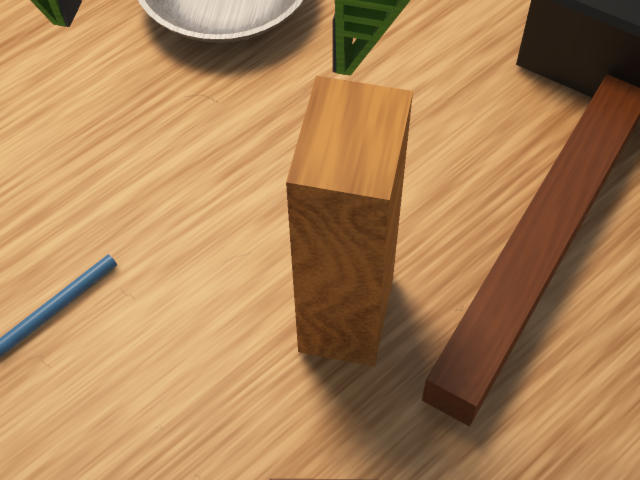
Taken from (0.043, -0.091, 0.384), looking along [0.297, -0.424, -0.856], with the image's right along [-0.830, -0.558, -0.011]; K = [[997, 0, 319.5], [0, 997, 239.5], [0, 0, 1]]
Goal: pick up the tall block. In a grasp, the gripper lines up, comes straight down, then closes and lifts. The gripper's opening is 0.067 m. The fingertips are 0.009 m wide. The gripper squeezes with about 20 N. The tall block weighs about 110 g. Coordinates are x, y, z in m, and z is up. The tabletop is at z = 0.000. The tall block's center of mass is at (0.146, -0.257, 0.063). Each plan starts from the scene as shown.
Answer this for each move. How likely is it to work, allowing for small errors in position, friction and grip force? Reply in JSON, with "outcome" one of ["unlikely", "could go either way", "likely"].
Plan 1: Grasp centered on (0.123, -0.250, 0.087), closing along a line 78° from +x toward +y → {"outcome": "unlikely"}
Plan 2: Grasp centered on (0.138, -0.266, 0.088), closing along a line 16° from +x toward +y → {"outcome": "likely"}
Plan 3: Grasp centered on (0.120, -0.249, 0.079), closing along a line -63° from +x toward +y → {"outcome": "unlikely"}
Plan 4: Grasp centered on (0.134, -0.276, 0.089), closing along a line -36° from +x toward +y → {"outcome": "unlikely"}
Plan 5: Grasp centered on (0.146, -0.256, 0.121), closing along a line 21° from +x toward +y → {"outcome": "likely"}
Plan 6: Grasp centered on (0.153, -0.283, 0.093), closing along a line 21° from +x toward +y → {"outcome": "could go either way"}
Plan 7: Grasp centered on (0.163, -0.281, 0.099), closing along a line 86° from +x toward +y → {"outcome": "unlikely"}
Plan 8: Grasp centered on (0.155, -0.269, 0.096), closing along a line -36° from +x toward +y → {"outcome": "unlikely"}
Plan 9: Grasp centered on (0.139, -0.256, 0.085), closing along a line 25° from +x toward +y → {"outcome": "likely"}
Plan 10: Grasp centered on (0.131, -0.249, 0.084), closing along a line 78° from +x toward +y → {"outcome": "unlikely"}
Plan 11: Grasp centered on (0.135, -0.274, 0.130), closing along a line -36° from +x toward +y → {"outcome": "unlikely"}
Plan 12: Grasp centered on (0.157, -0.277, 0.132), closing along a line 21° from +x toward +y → {"outcome": "unlikely"}
